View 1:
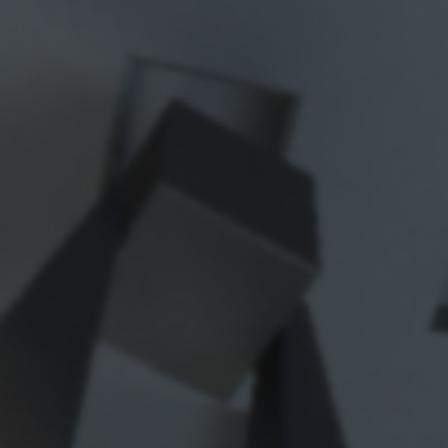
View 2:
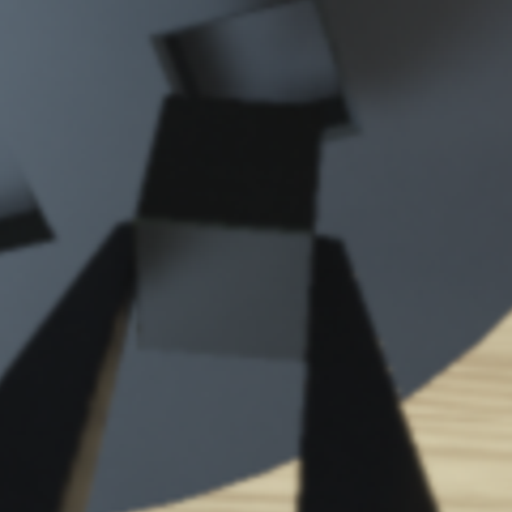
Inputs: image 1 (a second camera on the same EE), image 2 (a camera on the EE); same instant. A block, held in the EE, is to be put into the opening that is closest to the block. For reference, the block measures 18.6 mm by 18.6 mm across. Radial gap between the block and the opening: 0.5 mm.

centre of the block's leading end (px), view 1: (201, 199)
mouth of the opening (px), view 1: (195, 155)
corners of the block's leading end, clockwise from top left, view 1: (172, 94), (314, 174), (229, 297), (92, 223)
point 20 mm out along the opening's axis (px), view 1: (179, 222)
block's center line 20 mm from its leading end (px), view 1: (194, 283)
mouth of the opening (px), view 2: (258, 85)
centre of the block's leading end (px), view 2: (242, 162)
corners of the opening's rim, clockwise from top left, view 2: (160, 40), (312, 2), (353, 128), (209, 162)
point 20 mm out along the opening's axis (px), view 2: (254, 182)
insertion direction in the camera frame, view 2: [-0.05, -0.63, 0.78]
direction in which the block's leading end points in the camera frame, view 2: [0.01, -0.62, 0.79]
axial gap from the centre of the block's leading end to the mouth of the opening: 14.5 mm
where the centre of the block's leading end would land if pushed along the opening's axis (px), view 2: (246, 94)
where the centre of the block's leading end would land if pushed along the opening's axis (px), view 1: (211, 152)
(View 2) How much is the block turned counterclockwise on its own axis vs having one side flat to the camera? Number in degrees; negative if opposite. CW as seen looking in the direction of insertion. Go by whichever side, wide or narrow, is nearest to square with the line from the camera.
+6
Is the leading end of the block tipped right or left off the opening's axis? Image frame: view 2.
right
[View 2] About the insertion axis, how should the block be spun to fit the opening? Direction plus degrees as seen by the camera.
CCW 19°
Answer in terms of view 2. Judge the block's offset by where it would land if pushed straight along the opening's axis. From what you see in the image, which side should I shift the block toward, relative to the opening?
The right
